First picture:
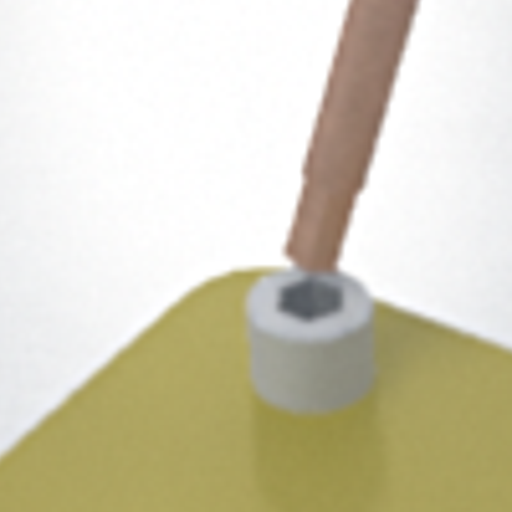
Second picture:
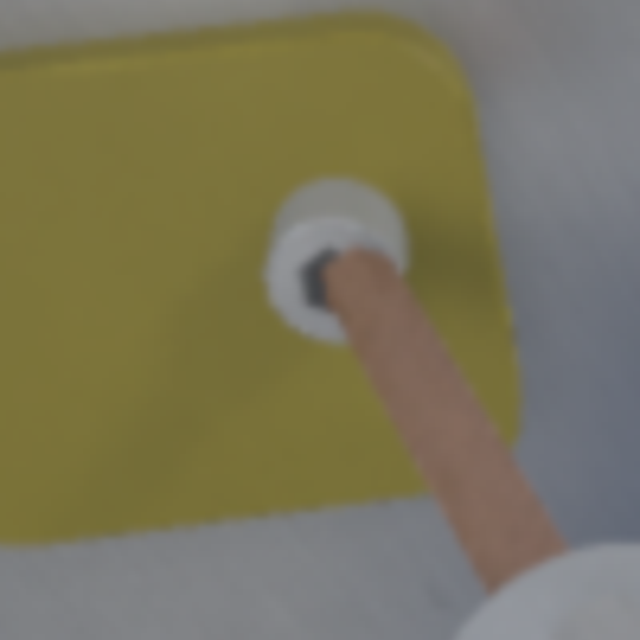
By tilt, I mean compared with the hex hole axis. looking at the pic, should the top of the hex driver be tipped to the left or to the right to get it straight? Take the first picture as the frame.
left
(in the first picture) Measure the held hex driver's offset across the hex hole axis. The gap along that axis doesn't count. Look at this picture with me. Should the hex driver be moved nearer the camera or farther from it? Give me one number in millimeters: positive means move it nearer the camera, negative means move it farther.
+3.2 mm
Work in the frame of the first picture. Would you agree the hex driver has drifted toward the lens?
No
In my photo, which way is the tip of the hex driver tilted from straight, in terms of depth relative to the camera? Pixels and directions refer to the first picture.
Toward the camera
